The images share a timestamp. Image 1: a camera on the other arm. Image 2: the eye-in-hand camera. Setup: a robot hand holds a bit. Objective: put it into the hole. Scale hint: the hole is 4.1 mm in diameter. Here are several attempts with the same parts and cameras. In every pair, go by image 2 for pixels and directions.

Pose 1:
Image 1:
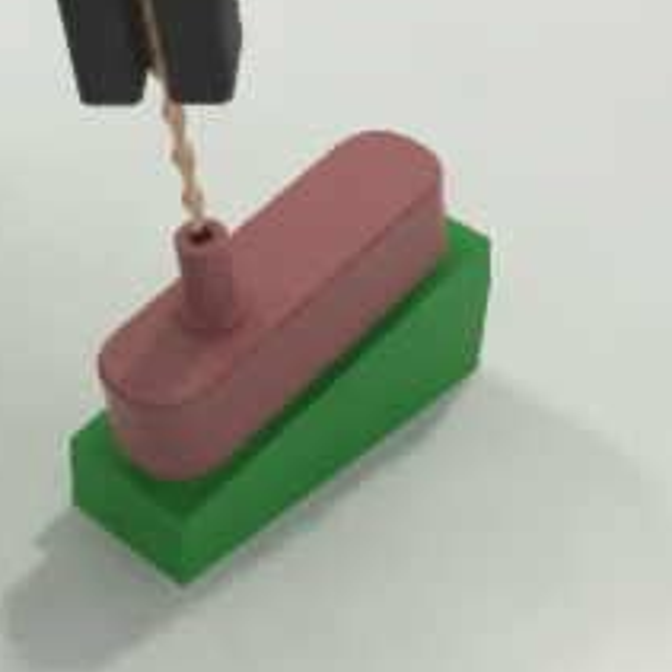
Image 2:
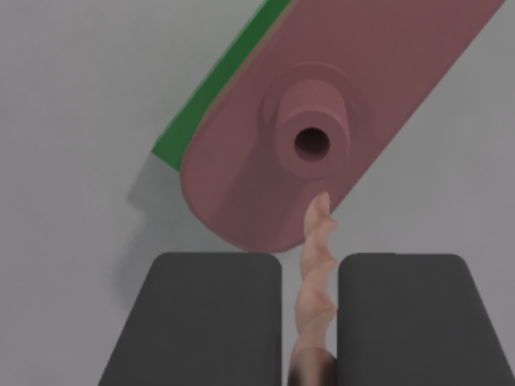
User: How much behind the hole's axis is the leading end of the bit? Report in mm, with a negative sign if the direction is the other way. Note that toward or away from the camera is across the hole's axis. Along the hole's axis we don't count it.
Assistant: 5
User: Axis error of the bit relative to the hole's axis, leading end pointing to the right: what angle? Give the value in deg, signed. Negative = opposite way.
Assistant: 2
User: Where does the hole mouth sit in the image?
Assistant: (311, 144)
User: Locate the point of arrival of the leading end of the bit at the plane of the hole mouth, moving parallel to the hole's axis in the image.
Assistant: (321, 184)

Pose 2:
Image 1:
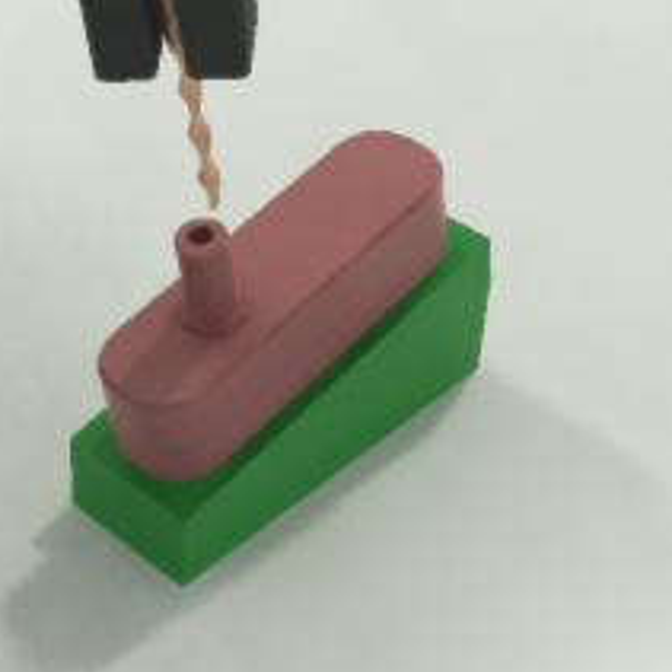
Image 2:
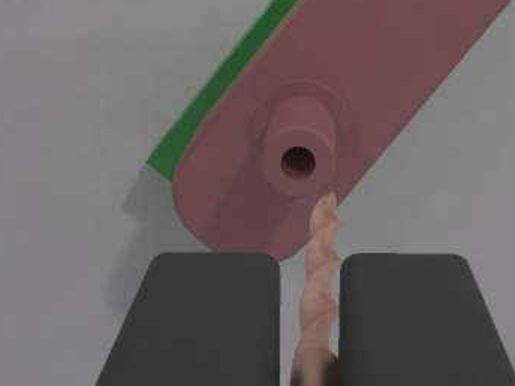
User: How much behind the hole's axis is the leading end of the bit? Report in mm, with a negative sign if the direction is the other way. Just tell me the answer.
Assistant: 2
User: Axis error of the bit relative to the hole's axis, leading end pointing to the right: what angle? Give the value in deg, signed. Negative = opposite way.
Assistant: 2
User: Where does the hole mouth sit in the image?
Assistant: (298, 163)
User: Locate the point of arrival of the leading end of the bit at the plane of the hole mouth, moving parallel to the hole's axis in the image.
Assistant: (327, 179)

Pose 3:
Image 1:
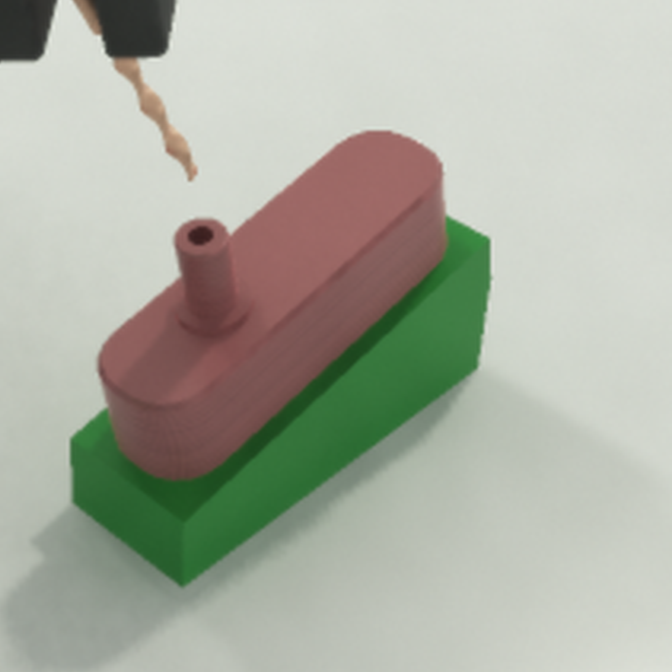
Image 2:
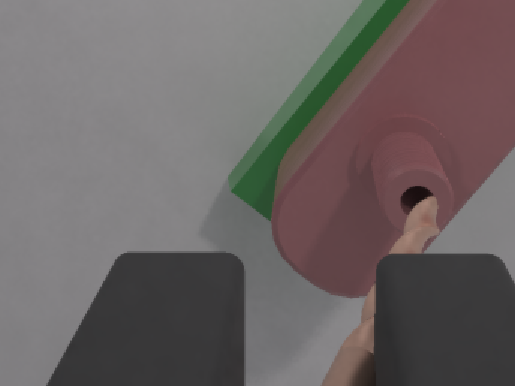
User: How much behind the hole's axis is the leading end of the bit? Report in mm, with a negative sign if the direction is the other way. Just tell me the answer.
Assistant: -3
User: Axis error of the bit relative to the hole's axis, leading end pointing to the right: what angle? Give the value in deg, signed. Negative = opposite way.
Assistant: 16
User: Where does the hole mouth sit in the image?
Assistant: (417, 202)
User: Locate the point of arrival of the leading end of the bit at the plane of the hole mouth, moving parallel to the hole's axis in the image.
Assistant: (417, 178)
